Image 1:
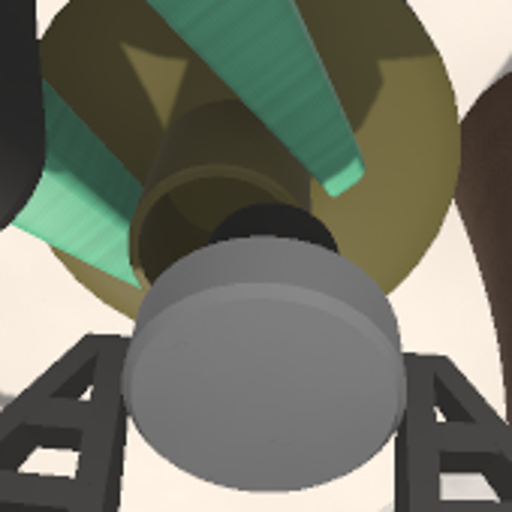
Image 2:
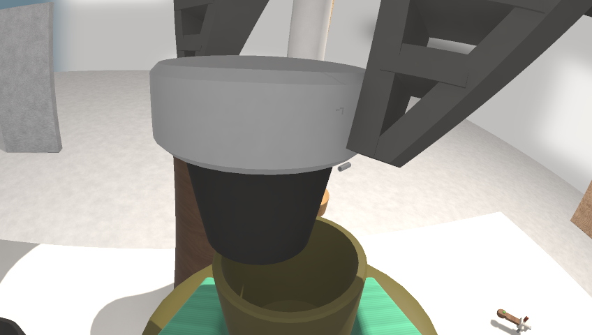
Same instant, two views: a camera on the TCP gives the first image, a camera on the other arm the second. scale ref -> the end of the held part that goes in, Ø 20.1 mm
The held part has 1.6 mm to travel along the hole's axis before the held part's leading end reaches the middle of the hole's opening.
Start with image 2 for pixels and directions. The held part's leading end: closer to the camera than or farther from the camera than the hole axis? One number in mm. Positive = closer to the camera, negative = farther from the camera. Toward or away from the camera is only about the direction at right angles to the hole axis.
-5

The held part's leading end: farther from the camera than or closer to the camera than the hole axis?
Farther

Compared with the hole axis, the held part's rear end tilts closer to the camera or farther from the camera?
Farther

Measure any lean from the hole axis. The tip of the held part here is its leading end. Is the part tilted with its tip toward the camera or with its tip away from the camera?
It's tilted 3° with its tip toward the camera.

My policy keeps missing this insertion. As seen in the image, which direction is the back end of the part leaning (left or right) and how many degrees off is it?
Right, 4 degrees

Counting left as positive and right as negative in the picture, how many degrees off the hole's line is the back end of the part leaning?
-4°

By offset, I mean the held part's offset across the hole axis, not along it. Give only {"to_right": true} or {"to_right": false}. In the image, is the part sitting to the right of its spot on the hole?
{"to_right": false}

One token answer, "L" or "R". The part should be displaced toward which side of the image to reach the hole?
R
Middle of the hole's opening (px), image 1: [219, 252]
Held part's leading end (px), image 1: [272, 260]
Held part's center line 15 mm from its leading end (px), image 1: [267, 338]
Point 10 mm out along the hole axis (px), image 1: [213, 294]
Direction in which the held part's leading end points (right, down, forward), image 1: [0.04, -0.60, 0.80]
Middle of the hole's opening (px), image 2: [289, 256]
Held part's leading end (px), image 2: [258, 230]
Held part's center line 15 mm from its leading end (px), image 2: [260, 139]
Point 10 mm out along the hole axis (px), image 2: [289, 200]
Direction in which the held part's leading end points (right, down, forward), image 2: [-0.07, 0.92, 0.38]
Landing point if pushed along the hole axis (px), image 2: [258, 237]
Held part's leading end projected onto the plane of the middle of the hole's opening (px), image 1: [272, 254]

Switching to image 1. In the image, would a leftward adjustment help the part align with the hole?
Yes

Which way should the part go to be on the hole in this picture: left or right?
left
